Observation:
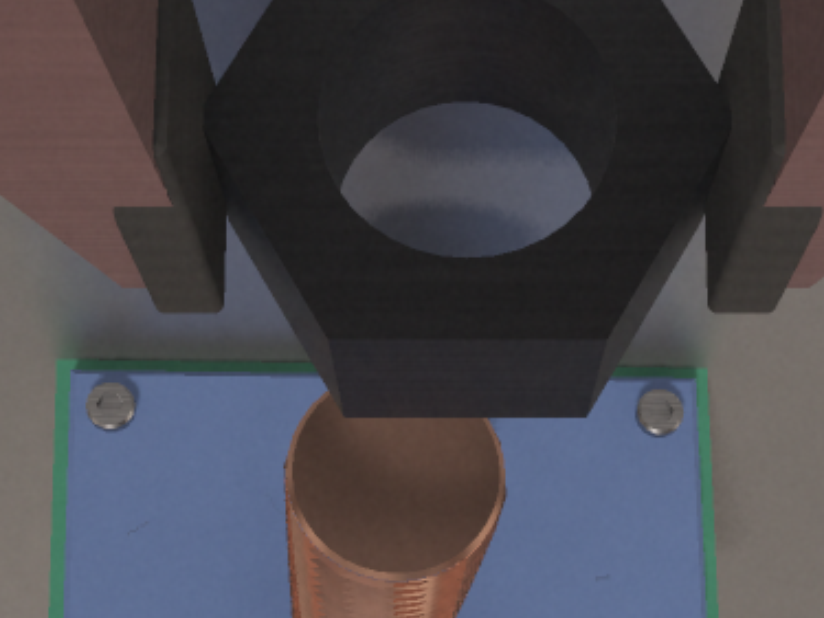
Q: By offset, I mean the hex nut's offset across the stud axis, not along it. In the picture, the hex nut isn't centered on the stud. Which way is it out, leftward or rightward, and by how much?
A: Rightward, 1.6 mm
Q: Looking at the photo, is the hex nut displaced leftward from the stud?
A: No
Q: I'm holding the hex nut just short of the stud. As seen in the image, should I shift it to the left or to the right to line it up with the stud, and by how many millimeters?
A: To the left, 1.6 mm
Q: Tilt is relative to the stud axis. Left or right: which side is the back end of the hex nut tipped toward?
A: Left
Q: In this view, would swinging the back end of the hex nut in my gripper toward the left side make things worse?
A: Yes
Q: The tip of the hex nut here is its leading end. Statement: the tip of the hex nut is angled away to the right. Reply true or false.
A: true
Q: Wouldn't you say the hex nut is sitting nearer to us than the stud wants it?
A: No
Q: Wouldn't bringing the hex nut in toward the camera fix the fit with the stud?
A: Yes
